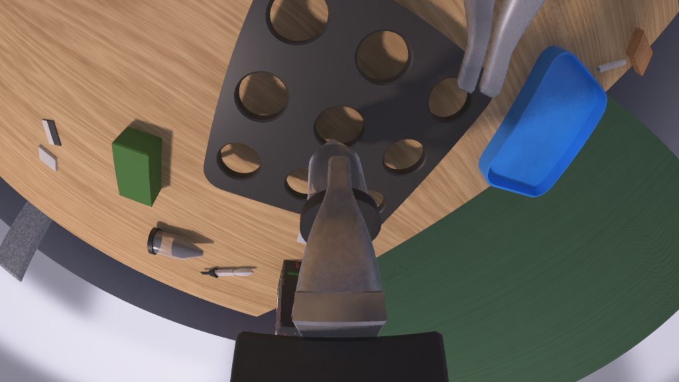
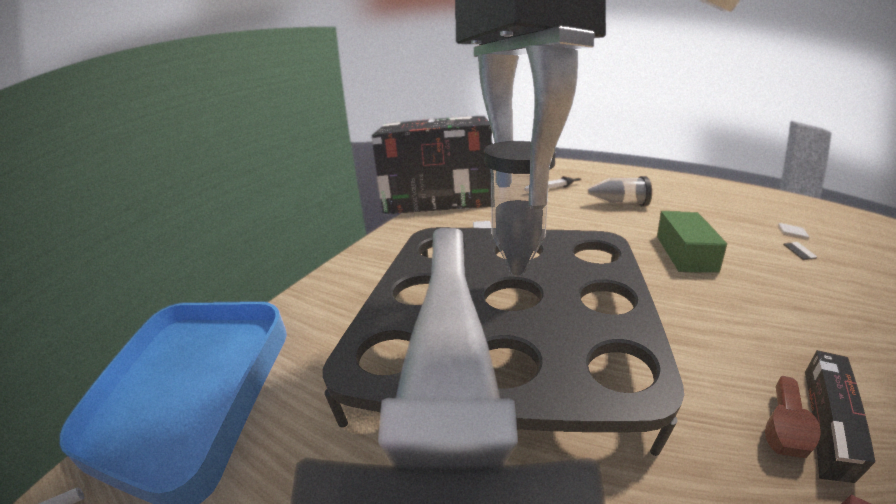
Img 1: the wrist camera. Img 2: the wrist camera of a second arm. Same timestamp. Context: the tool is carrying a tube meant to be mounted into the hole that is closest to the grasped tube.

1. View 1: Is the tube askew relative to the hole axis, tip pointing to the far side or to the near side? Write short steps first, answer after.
Tip at (332, 143)
10 mm back along its center line: (333, 152)
If it were straight, that would be at (333, 153)
The difference has a component of 0.9 px to the near side
At about 1.43 px/mm, that's 0.9 / 1.43 = 0.6 mm
Its rear end leans asin(0.6 / 10) = 3° that way, so its tip points to the far side
Answer: Far side
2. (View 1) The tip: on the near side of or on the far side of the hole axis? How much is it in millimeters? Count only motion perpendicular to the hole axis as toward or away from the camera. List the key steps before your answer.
View 1: tip at (332, 143), hole at (340, 129)
View 2: tip at (517, 273), hole at (512, 292)
Let g be the gap along the axis, d the offset away from view 1's camera, and s the offset to the right in view 1
s ≈ -5.5 mm
In view 1 it looks 8.0 mm out along the axis: 0.5 g + 0.86 d + 0.03 s = 8.0
In view 2 it looks 10.2 mm out along the axis: 0.83 g + 0.48 d - 0.27 s = 10.2
Solving: g = 7.5 mm, d = 5.1 mm
Answer: Far side, 5.1 mm
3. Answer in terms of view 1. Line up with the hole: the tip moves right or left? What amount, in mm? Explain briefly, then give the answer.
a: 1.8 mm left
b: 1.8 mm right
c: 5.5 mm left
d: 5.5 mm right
Tip at (332, 143), hole at (340, 129)
Gap along the axis ≈ 7.4 mm
Pushed straight in, it lands at (332, 137)
Its miss has a component of 8.9 px left
Scale that way ≈ 1.62 px/mm
Offset = 8.9 / 1.62 = 5.5 mm
Answer: d
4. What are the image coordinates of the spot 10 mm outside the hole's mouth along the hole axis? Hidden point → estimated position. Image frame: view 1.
(341, 137)
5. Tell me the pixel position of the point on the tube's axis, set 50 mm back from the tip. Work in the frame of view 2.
(519, 185)
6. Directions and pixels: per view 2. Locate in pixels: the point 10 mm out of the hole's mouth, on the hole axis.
(513, 276)
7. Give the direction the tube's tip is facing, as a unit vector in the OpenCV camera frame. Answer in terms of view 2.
[0.07, 0.86, 0.51]
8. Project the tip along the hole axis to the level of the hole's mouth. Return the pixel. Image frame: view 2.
(517, 285)
